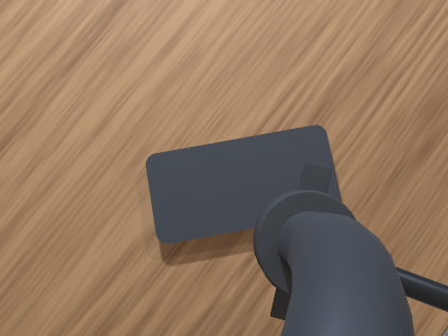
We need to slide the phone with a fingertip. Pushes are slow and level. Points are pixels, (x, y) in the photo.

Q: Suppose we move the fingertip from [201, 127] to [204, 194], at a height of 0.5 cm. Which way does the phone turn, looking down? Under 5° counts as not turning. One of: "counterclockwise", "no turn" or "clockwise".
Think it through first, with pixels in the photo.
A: In the photo, it goes mostly down.
The center of mass is at [242, 183].
The push's line passes left of the center of mass.
Pushing down, left of the center of mass, turns it counterclockwise.
Answer: counterclockwise
